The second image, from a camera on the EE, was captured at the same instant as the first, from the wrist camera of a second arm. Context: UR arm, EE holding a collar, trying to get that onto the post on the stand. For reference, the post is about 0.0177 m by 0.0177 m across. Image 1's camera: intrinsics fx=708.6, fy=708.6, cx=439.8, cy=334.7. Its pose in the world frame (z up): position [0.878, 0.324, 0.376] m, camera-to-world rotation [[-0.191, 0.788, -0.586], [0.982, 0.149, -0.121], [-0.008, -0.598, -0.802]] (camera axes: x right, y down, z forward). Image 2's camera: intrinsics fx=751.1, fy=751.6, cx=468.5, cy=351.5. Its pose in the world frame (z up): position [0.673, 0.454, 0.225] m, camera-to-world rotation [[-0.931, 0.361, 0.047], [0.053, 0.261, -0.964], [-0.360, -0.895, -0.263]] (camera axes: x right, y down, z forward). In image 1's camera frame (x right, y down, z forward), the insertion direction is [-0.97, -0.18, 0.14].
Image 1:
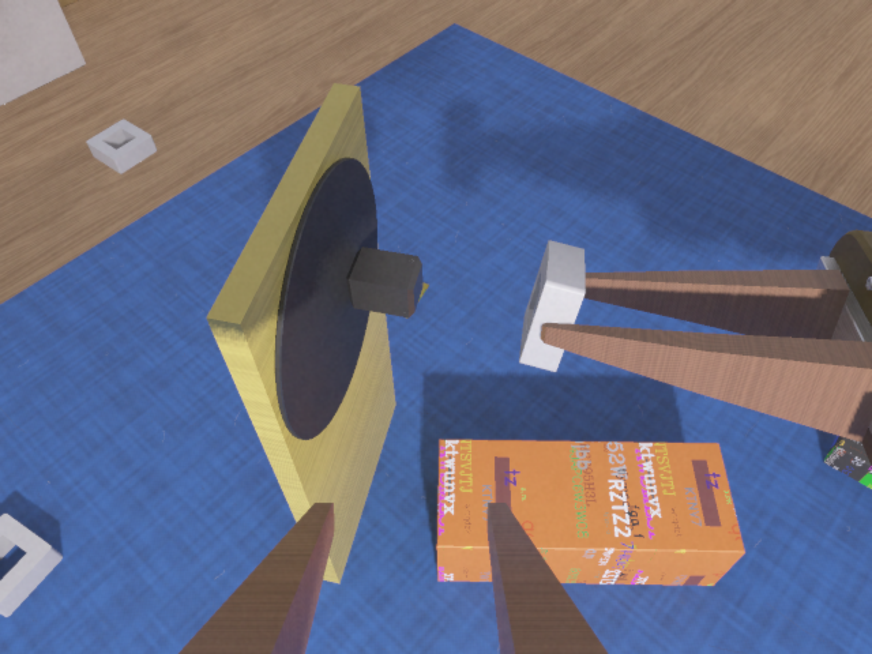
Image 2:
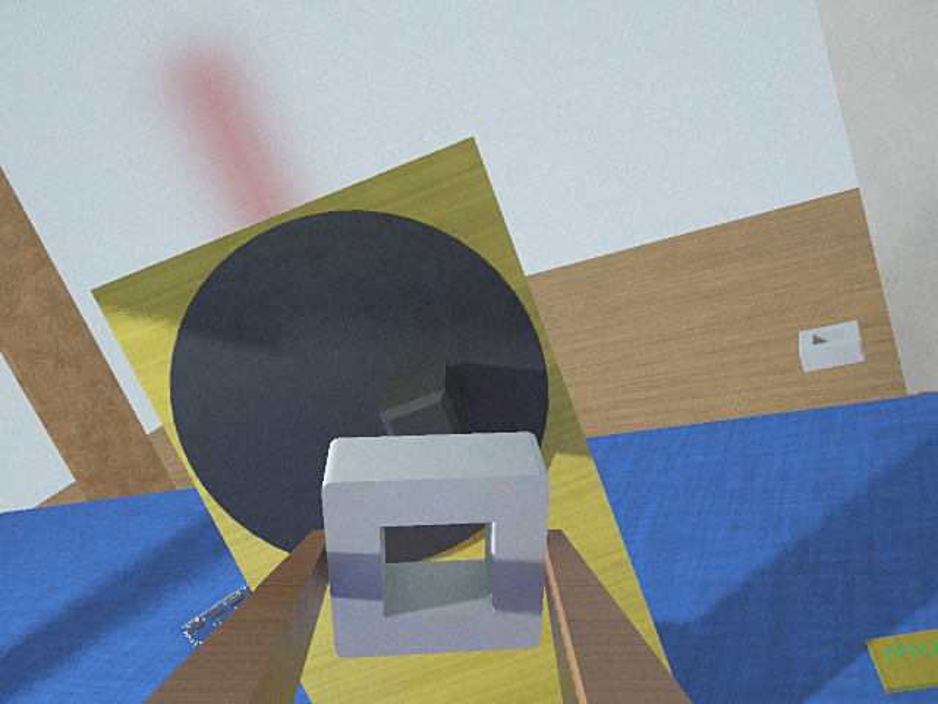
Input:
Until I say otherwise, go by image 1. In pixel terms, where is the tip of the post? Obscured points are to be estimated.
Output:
(418, 288)

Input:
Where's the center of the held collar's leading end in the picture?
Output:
(533, 300)

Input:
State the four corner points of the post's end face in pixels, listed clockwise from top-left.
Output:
(422, 263), (423, 286), (414, 312), (413, 289)

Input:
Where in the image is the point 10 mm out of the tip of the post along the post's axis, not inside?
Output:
(443, 292)

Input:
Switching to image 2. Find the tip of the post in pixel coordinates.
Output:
(424, 435)

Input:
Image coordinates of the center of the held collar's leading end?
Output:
(435, 520)

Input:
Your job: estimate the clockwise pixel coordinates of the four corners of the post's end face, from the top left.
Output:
(388, 420), (440, 401), (460, 449), (409, 468)

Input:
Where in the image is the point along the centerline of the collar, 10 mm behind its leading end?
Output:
(437, 553)

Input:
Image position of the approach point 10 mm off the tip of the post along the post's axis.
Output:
(423, 451)

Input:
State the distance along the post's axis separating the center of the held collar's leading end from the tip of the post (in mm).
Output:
45.6 mm

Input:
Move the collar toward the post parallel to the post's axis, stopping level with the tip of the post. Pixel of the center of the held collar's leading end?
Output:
(439, 430)

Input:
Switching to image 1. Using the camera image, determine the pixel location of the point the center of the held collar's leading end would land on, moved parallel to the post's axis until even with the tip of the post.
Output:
(420, 280)

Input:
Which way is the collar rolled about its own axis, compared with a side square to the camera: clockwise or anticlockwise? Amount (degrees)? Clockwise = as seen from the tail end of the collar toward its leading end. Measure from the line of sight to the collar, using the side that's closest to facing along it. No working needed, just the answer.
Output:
Anticlockwise, 29 degrees

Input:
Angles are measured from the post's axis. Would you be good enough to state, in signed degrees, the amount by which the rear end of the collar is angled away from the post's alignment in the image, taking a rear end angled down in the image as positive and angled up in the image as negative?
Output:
+5°

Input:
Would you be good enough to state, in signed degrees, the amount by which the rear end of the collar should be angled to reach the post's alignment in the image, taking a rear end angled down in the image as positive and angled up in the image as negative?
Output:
-5°

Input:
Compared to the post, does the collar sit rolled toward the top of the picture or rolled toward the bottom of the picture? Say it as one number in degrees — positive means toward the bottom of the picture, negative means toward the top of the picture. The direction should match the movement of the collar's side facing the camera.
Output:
-21

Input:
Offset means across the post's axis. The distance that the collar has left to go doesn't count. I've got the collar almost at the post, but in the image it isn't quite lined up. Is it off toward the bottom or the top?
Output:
top

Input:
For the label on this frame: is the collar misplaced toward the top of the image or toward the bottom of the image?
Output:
Top

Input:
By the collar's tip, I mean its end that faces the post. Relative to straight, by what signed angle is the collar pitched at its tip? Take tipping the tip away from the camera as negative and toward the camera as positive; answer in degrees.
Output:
+6°

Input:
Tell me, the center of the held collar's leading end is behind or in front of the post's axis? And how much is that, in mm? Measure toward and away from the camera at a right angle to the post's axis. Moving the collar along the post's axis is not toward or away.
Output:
Behind, 2.5 mm

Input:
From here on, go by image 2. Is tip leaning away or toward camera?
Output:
toward
